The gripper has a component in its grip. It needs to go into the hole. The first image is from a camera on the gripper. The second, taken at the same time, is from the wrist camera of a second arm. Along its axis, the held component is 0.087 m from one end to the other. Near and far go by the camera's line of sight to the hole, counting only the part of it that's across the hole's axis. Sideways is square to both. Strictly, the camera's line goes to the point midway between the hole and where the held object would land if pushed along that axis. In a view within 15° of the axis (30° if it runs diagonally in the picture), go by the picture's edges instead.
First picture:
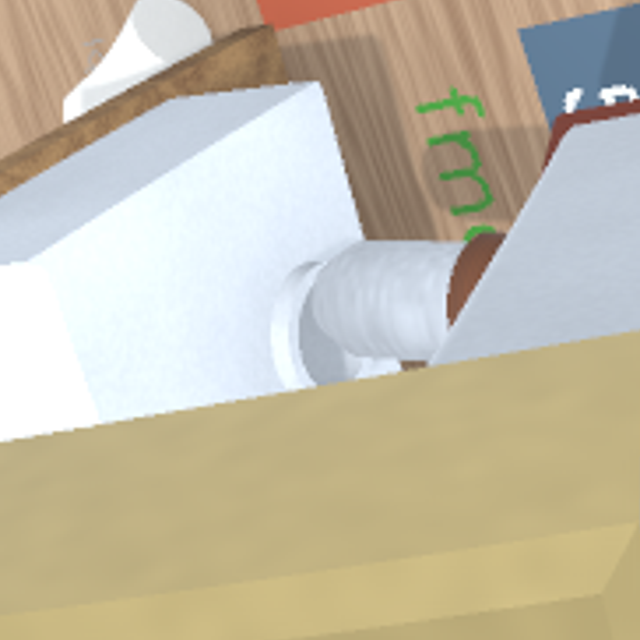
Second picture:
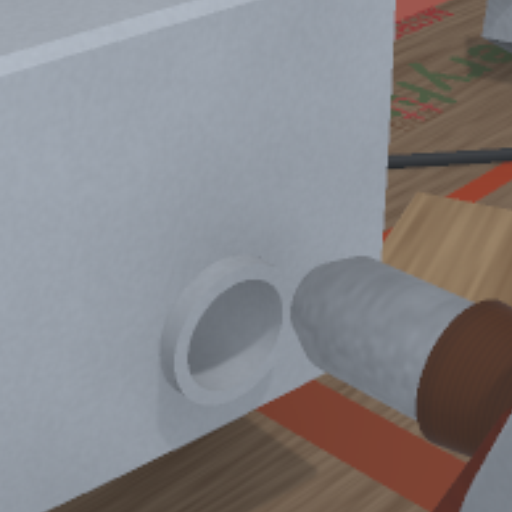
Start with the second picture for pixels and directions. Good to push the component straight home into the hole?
No. Swing the component's rear end 4° toward the bottom of the picture and 4° to the far side, pivoting on its tip. Move the component 7.4 mm toward the bottom of the picture and 1.4 mm to the near side. Then push it straight in.

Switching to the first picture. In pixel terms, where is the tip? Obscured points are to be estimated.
(337, 297)

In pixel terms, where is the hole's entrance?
(333, 334)

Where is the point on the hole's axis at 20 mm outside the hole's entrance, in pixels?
(491, 331)

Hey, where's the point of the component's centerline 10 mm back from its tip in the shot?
(412, 300)

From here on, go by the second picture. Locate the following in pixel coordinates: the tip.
(320, 301)

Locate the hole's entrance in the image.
(236, 336)

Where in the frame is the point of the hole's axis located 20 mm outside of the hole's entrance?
(378, 430)

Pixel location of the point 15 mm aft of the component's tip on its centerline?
(432, 355)

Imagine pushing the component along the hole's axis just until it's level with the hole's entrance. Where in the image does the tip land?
(283, 278)

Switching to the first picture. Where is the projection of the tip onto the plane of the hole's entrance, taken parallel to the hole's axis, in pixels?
(295, 299)

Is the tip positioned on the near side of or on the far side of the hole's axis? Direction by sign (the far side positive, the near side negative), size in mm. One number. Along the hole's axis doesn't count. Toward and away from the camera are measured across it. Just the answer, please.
-6.5

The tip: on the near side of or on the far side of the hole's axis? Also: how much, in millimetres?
6.5 mm to the near side
